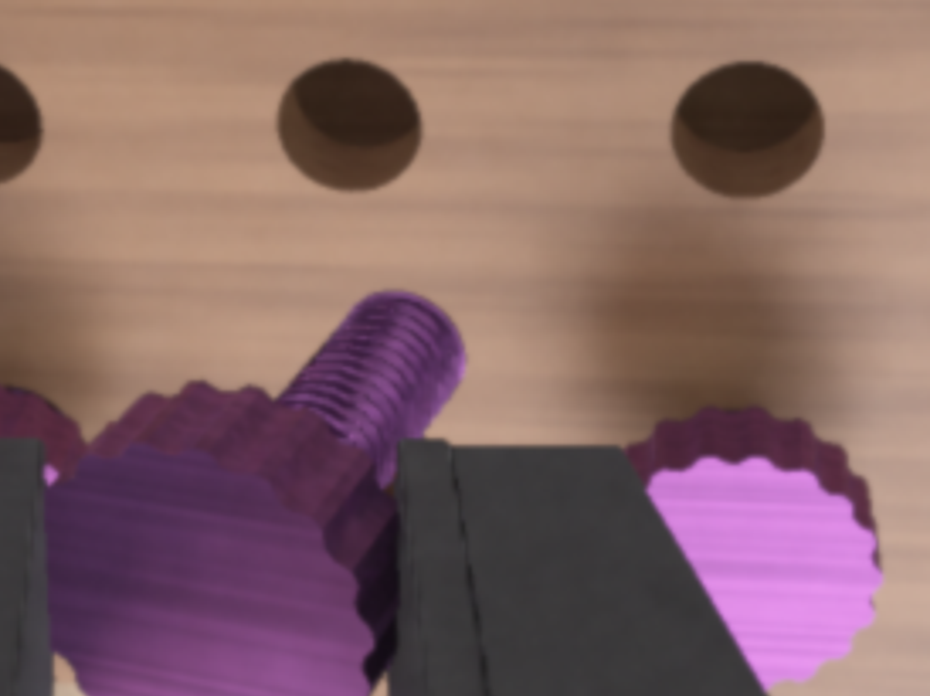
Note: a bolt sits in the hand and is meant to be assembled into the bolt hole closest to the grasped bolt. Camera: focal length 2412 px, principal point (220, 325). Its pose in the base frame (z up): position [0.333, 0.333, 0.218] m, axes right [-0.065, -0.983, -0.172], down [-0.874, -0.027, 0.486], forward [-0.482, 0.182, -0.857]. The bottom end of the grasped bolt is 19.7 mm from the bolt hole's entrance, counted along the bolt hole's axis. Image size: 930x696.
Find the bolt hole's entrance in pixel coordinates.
(349, 126)
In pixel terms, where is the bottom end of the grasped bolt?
(406, 346)
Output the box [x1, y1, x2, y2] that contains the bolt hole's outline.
[276, 58, 422, 192]
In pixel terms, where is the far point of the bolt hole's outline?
(333, 190)
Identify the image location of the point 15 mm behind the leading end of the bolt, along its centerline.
(271, 515)
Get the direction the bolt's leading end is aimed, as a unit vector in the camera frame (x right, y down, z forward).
[0.42, -0.44, 0.80]
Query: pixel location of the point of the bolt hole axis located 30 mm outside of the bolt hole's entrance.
(256, 430)
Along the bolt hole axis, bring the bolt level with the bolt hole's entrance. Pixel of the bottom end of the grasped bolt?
(446, 158)
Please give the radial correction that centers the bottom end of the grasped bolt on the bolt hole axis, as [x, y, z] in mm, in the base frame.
[1.7, 5.0, 0.0]
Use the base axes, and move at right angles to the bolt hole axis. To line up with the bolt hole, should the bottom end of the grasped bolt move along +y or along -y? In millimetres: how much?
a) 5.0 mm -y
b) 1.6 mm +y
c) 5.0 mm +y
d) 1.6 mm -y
c
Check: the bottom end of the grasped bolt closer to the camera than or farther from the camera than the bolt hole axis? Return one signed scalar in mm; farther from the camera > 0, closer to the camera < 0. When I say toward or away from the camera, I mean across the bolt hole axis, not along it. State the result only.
+0.4
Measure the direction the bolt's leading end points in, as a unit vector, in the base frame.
[-0.03, -0.25, -0.97]
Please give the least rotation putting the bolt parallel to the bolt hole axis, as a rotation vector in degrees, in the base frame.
[15, -2, 0]
